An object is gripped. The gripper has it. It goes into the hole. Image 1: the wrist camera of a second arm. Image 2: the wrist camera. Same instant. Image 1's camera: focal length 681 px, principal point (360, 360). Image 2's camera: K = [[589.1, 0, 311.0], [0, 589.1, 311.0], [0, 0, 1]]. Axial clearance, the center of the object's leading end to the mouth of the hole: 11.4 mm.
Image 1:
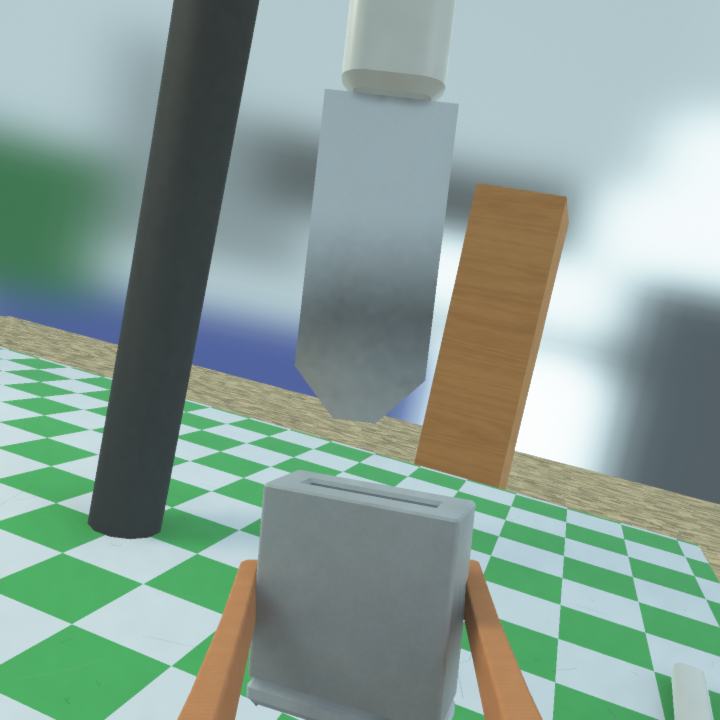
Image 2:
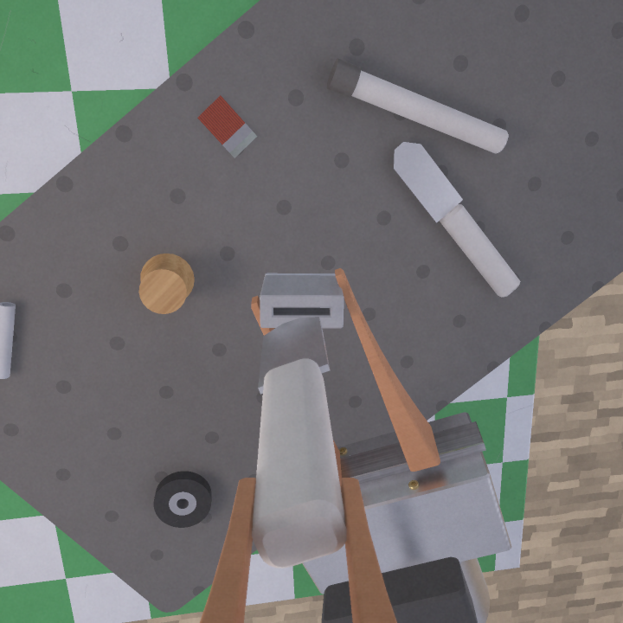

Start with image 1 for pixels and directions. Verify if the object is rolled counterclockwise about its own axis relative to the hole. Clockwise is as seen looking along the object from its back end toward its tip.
yes
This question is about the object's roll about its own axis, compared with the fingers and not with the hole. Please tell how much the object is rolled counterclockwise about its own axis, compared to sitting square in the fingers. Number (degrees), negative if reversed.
20
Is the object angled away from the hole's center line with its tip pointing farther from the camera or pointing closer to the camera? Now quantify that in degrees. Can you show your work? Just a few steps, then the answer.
If it were straight, the object would be seen about 82° from end-on
It's seen about 81° from end-on
Its back end leans 82 - 81 = 1° closer to the camera, so its tip points farther from the camera
Answer: farther, 1°
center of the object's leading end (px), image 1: (354, 420)
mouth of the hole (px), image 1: (370, 492)
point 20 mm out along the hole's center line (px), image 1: (381, 371)
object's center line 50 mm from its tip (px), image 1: (389, 113)
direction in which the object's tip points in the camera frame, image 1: [-0.11, 0.99, 0.06]
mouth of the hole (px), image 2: (301, 312)
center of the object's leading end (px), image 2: (291, 321)
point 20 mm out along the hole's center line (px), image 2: (302, 328)
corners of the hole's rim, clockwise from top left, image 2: (273, 308), (330, 308), (330, 316), (273, 315)
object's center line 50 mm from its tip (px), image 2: (293, 375)
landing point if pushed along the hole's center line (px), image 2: (292, 312)
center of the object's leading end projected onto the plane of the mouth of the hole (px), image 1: (348, 488)
